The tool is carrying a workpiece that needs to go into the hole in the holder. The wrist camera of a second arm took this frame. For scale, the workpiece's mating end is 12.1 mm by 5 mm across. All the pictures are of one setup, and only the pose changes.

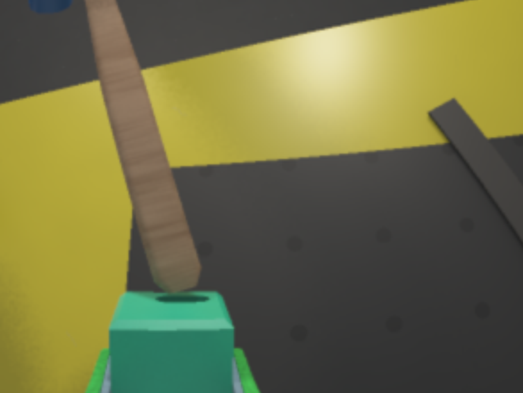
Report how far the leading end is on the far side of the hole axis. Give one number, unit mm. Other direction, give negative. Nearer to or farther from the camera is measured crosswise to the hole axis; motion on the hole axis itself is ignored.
-0.4
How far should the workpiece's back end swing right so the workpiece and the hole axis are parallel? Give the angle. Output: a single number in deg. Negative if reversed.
17
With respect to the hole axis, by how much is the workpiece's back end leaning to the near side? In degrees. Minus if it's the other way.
-14
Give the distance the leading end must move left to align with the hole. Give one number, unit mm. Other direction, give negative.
0.0
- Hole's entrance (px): (182, 298)

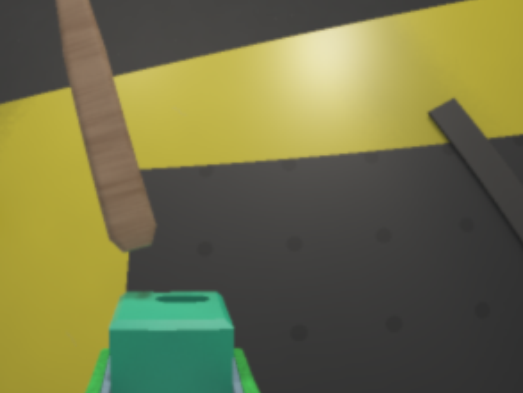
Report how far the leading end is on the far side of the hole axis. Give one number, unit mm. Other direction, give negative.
-0.1
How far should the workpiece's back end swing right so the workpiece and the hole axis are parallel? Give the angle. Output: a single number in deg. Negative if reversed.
16
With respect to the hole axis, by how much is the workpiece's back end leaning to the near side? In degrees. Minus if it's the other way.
-19
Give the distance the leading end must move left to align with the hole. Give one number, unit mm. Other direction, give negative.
-10.9
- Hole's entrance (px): (182, 298)

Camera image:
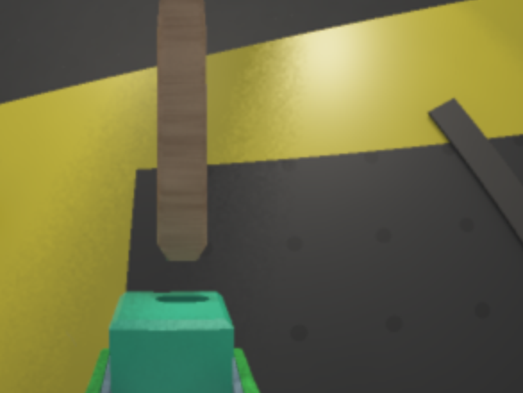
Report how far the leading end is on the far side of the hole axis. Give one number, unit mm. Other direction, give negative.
0.0
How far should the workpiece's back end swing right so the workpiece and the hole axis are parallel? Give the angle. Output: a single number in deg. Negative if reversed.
0
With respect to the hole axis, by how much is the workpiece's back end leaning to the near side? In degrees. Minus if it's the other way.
0
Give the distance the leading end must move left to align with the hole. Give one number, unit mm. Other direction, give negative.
0.0
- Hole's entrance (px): (182, 298)

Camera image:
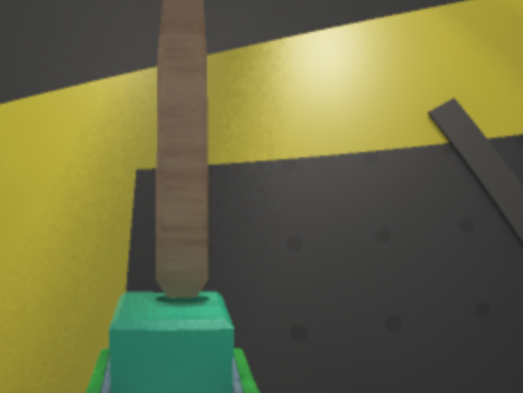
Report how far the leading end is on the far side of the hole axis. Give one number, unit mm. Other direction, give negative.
-4.8
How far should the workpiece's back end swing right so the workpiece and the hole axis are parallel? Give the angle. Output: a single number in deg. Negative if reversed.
0
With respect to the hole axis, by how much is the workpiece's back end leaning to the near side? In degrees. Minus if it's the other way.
-3
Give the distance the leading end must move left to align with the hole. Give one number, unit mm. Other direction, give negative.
-0.1
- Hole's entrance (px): (182, 298)

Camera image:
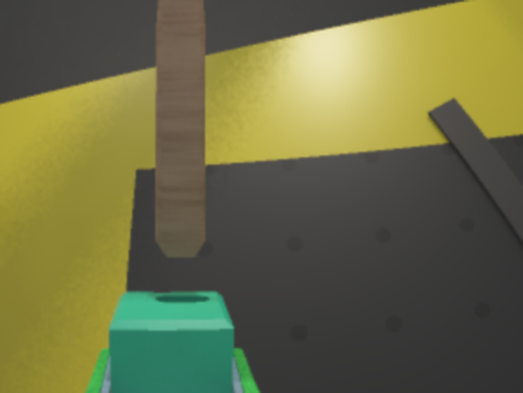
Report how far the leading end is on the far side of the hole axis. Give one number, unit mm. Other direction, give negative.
0.0
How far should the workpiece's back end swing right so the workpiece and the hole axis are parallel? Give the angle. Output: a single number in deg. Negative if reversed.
0
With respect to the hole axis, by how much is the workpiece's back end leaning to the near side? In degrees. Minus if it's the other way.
0
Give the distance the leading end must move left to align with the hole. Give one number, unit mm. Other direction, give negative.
-0.4
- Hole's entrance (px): (182, 298)

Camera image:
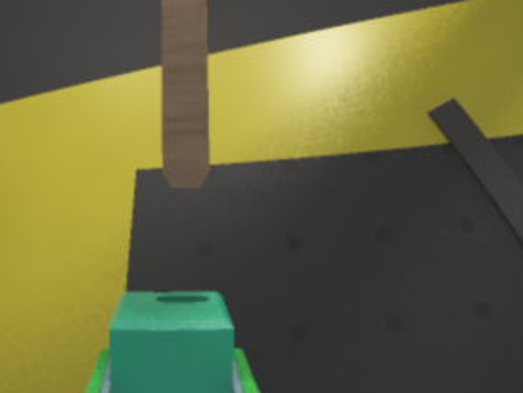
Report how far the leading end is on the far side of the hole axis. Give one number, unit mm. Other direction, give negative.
1.7
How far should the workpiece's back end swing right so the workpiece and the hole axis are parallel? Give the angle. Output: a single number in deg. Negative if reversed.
0
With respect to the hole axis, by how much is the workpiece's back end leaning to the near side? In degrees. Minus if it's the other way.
-3
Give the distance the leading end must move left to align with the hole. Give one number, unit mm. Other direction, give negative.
0.9
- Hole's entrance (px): (182, 298)
